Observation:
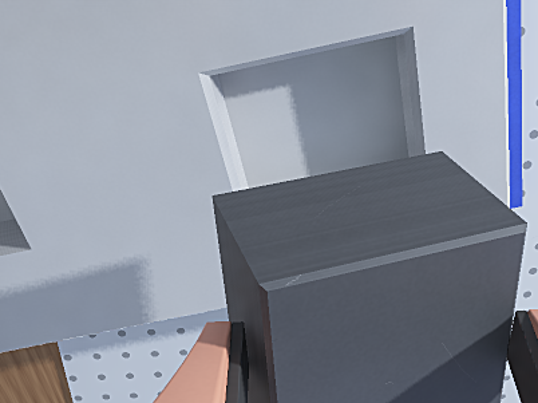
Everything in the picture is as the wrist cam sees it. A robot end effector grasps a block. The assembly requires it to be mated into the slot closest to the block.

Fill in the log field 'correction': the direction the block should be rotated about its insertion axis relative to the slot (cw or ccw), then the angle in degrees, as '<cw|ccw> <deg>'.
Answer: ccw 9
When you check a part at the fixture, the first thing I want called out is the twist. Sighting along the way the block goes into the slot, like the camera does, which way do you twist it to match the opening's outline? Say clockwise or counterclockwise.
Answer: counterclockwise
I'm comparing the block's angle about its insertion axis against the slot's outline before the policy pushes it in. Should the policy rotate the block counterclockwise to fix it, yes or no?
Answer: Yes.
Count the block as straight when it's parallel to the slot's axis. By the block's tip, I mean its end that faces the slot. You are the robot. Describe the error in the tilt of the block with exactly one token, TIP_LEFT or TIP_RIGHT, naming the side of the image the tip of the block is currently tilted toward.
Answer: TIP_LEFT
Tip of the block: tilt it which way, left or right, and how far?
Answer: 15° to the right
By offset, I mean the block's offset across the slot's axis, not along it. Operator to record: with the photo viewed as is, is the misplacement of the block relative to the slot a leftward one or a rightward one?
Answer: Leftward
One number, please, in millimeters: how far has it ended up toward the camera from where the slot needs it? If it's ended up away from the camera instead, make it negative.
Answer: -3.1 mm
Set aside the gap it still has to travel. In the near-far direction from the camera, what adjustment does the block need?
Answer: Move it nearer the camera.
